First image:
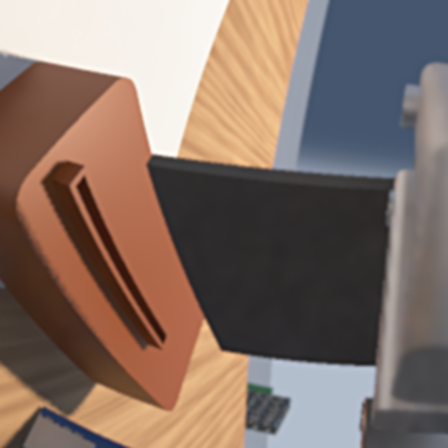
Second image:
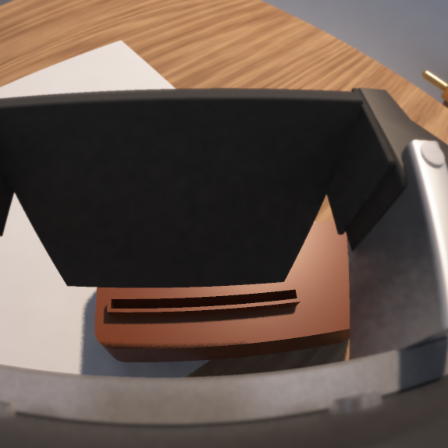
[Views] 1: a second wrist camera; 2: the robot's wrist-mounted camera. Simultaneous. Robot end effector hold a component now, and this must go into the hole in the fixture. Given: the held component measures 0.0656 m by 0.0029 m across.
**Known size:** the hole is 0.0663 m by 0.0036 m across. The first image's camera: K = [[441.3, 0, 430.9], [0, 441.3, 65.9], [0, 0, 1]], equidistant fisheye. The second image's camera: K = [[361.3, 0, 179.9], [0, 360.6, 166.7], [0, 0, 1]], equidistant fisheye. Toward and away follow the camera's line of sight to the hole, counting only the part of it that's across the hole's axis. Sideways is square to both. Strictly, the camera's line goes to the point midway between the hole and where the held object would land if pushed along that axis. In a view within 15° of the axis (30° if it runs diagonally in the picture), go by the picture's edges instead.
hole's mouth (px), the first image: (127, 279)
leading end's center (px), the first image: (189, 277)
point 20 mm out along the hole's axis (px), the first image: (200, 301)
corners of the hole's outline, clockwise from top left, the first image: (84, 174), (167, 335), (163, 345), (75, 186)
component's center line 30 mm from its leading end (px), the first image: (328, 295)
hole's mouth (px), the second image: (206, 301)
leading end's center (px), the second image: (175, 283)
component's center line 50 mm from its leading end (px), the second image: (170, 166)
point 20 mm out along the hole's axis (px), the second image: (211, 280)
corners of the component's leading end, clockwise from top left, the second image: (68, 277), (282, 273), (283, 282), (67, 286)
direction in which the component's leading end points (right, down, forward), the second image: [0.01, 0.69, 0.72]
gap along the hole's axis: 20.3 mm
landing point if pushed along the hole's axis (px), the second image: (175, 304)
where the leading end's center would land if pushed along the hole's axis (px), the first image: (112, 253)
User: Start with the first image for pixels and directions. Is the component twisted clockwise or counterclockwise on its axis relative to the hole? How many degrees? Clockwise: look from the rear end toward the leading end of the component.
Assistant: clockwise, 1.4°
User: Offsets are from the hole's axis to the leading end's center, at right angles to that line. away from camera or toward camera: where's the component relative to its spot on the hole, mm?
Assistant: toward camera, 9.7 mm
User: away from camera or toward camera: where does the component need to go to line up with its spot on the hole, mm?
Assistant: away from camera, 9.7 mm
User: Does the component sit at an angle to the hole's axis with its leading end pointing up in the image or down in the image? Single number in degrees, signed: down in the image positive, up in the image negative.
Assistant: 4.3
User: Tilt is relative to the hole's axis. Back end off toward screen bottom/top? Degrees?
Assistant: Toward screen top, 4.3°
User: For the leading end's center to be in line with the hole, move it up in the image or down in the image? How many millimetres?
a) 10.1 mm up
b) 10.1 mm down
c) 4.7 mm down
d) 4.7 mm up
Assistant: c
